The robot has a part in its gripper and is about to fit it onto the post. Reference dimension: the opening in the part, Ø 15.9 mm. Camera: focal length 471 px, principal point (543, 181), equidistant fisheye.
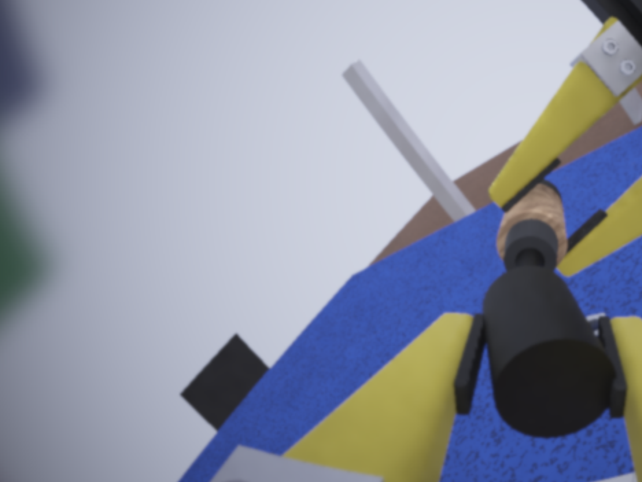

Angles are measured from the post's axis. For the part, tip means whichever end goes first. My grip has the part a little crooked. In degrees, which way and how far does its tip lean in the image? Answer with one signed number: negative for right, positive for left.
10°
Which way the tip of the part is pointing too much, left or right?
It points too much to the left.
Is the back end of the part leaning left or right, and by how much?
Right, 10°
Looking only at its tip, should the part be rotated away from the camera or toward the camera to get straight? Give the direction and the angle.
Toward the camera, 2°
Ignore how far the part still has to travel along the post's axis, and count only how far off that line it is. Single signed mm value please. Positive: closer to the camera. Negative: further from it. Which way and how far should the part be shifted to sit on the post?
-1
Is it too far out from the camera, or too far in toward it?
Too far in toward the camera, 1 mm.
